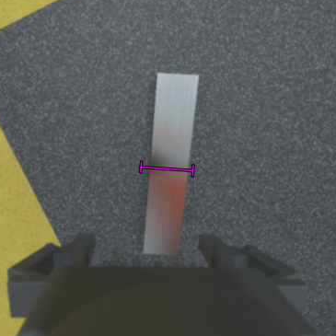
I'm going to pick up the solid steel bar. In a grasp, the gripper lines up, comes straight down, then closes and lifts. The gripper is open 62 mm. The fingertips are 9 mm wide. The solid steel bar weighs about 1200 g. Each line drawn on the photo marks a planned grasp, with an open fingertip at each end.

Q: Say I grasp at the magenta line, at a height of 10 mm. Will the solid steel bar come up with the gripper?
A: Yes
